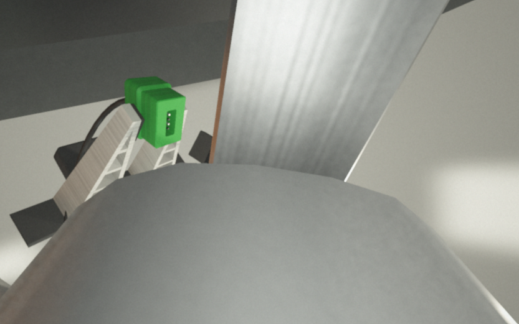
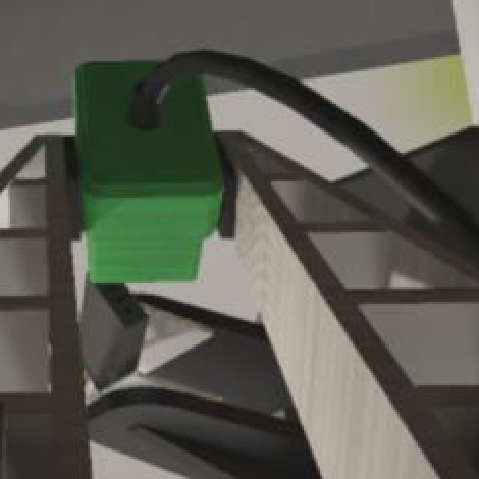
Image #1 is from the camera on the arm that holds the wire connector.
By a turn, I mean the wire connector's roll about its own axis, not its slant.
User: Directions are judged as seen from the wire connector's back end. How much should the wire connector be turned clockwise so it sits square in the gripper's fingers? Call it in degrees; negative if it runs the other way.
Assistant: -30
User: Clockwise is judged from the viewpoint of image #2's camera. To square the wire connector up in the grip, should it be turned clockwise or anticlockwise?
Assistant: Clockwise
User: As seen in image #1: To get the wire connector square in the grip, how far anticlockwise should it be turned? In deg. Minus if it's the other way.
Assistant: +30
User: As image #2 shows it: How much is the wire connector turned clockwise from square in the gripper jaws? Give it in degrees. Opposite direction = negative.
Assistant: -30
